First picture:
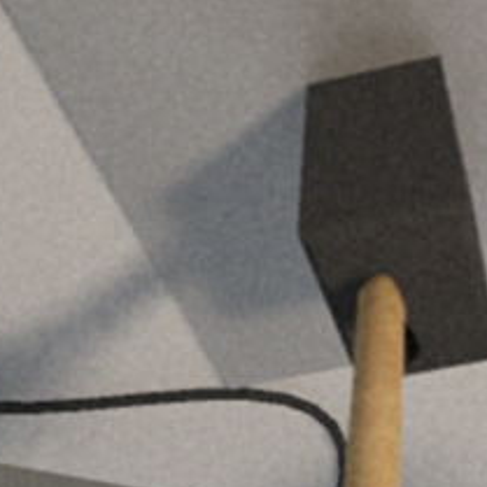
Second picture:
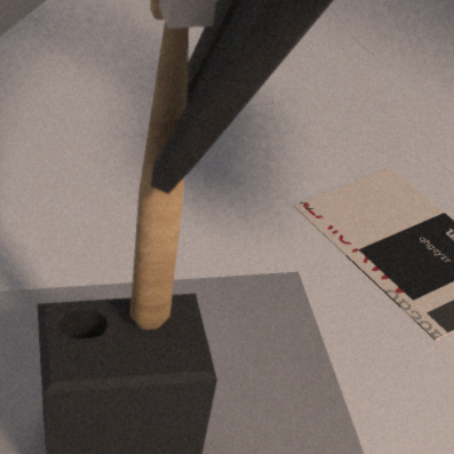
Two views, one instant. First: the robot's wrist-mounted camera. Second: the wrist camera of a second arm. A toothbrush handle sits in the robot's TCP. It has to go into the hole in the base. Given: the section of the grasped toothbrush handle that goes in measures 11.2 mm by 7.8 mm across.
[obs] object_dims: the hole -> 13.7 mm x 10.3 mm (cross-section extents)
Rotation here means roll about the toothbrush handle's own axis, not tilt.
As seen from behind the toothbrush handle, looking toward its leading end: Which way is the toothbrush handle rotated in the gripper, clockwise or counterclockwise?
Counterclockwise
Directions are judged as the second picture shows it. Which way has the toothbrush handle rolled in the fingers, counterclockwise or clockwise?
Counterclockwise
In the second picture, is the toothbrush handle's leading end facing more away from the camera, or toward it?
Away
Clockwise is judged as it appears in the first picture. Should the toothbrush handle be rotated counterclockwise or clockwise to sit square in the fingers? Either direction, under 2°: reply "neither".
Clockwise
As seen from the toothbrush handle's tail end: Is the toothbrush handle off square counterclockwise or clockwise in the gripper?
Counterclockwise
